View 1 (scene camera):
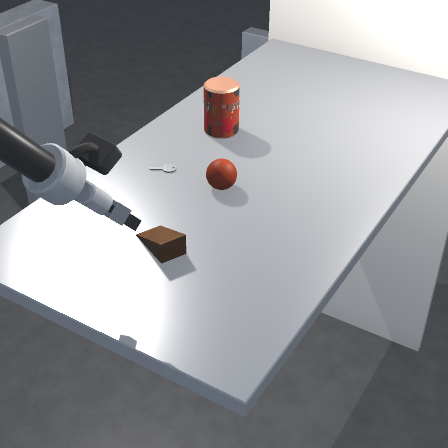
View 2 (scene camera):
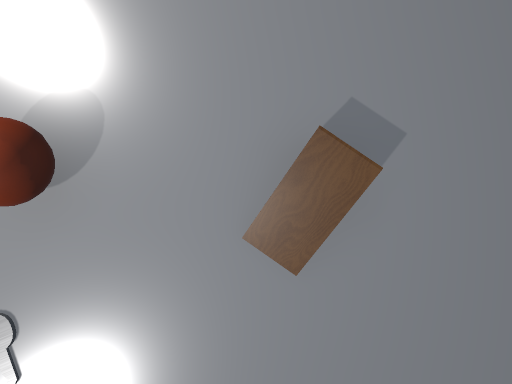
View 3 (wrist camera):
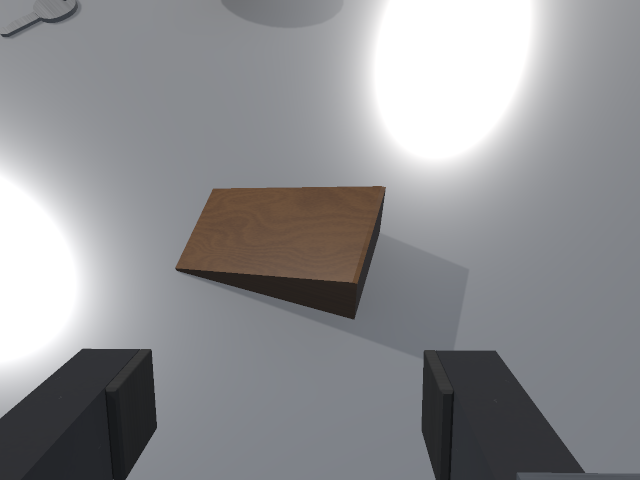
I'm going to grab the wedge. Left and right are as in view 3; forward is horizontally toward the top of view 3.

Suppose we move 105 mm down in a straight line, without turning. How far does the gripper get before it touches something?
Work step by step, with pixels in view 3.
Path of the gripper's tip: (287, 389) to (309, 459)
Height above the table: 123 mm to 18 mm
Nothing is in the way.
Answer: All the way
